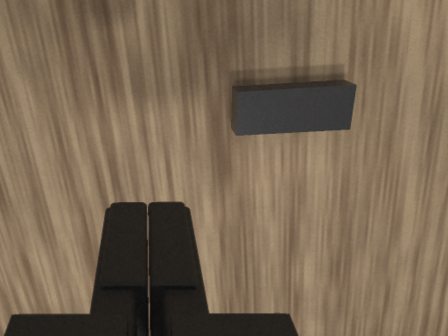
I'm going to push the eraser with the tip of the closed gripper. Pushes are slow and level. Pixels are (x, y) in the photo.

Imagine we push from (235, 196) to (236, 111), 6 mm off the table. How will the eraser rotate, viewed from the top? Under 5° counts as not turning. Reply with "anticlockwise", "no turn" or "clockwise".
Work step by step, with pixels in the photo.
In the photo, it goes mostly up.
The center of mass is at (290, 107).
The push's line passes left of the center of mass.
Pushing up, left of the center of mass, turns it clockwise.
Answer: clockwise
